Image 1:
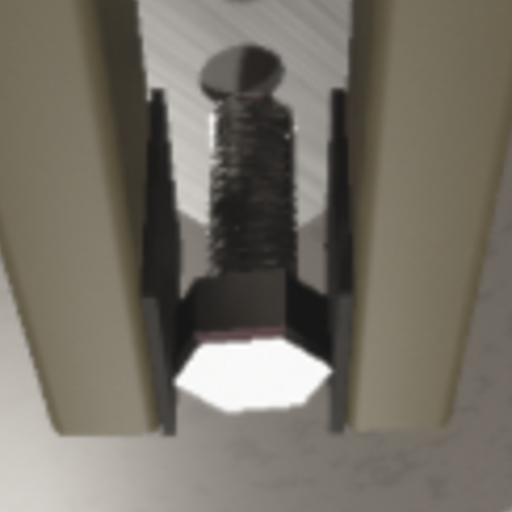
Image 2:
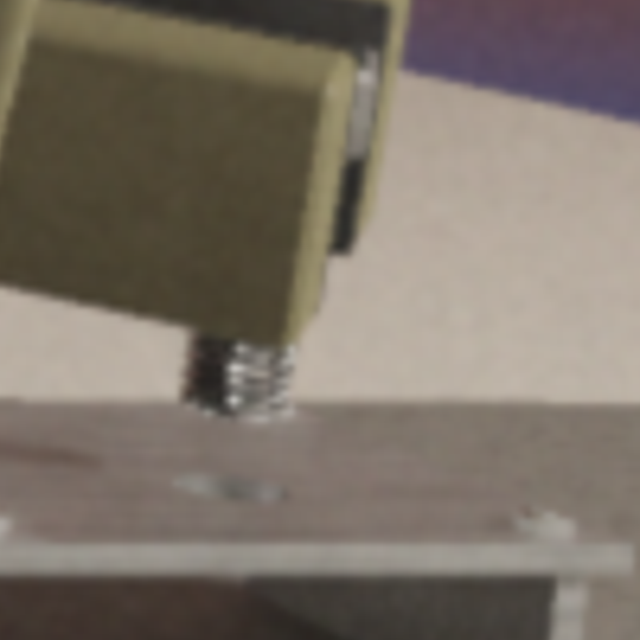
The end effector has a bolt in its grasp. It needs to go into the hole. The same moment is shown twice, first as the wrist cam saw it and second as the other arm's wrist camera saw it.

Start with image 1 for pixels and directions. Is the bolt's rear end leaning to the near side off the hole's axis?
no
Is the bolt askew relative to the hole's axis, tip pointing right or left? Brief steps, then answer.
Tip at [253, 117]
30 mm back along its center line: [252, 348]
If it were straight, that would be at [305, 329]
The difference has a component of 56.3 px left
At about 9.82 px/mm, that's 56.3 / 9.82 = 5.7 mm
Its rear end leans asin(5.7 / 30) = 11° that way, so its tip points right
Answer: right
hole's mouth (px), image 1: [241, 76]
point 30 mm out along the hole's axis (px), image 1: [291, 276]
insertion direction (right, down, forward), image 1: [-0.23, -0.77, 0.60]
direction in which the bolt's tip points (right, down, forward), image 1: [-0.05, -0.83, 0.55]
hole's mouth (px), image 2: [233, 488]
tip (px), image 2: [231, 403]
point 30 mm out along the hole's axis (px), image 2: [263, 152]
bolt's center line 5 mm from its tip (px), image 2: [240, 350]
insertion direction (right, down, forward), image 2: [-0.08, 1.00, 0.05]
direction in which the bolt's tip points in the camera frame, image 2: [-0.11, 0.96, 0.25]
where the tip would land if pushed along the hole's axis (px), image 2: [224, 486]
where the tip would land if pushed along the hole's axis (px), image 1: [241, 71]
